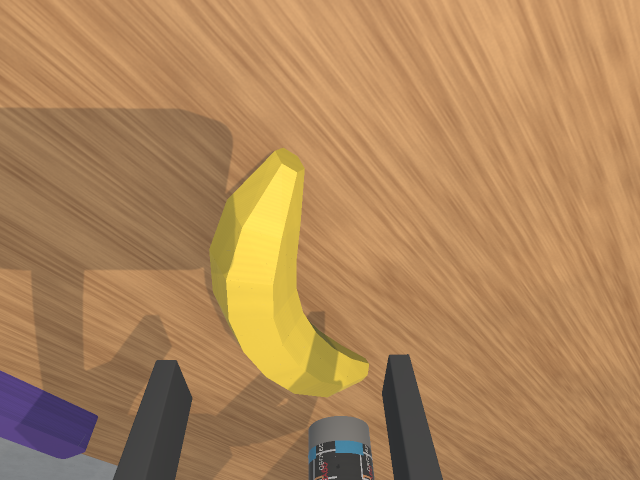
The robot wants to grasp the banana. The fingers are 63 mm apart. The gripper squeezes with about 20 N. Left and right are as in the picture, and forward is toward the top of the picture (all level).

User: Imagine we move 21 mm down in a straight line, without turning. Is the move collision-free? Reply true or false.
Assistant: true
